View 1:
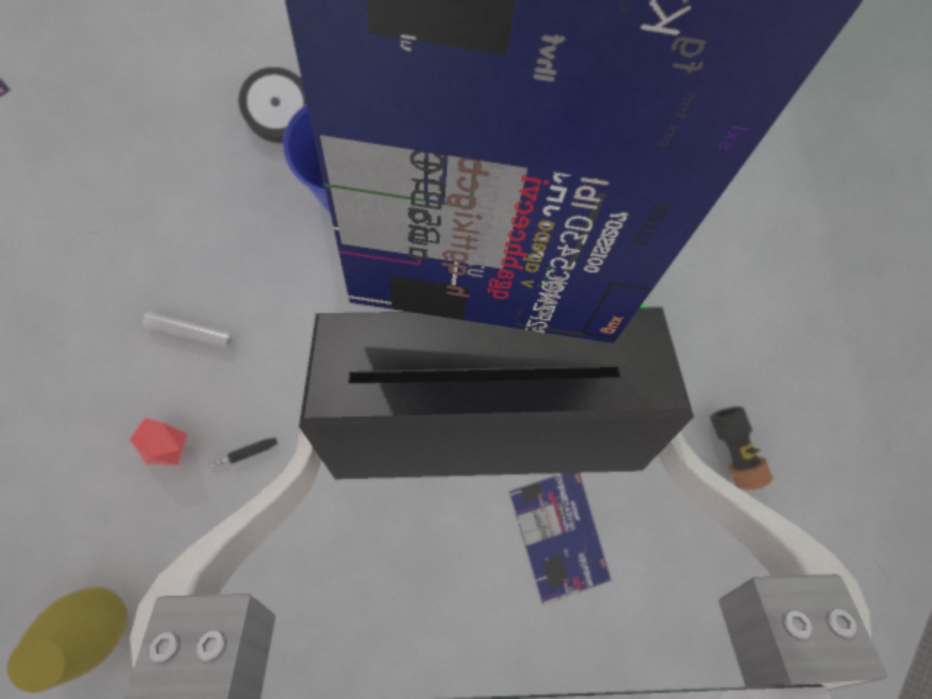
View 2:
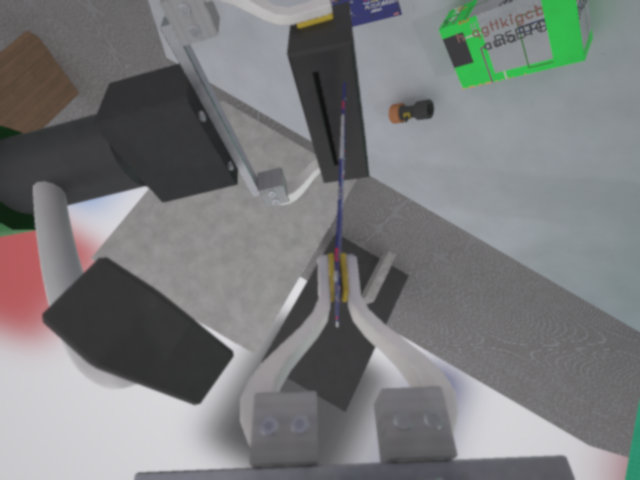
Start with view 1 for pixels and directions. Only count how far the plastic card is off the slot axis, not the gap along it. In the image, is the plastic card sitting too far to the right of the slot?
No

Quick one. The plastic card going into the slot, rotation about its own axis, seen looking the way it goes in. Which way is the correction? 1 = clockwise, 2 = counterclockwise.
2

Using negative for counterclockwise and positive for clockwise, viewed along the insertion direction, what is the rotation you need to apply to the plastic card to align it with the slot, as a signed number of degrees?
-9°

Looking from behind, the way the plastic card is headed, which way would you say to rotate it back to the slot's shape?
Counterclockwise.

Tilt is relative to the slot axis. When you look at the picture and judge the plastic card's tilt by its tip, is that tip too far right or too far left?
The tip is too far left.

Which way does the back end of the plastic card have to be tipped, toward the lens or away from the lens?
Away from the lens

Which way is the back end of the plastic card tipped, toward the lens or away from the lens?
Toward the lens

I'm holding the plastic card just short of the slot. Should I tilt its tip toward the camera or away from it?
Toward the camera.

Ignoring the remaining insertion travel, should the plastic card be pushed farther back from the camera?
No.

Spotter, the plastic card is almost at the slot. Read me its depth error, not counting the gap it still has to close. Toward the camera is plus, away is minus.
-8.0 mm

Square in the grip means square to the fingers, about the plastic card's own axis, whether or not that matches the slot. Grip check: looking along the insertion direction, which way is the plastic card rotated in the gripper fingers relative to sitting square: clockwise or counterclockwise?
Counterclockwise
